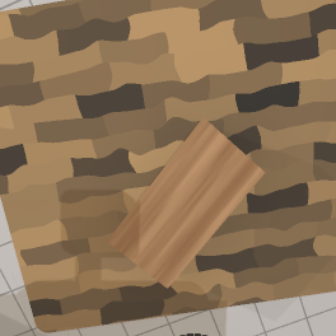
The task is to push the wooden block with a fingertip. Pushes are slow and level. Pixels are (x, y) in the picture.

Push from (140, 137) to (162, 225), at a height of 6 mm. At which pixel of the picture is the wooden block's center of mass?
(185, 204)

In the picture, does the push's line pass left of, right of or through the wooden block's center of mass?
Left of it

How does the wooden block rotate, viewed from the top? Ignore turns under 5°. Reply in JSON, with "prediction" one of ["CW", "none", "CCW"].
{"prediction": "CCW"}
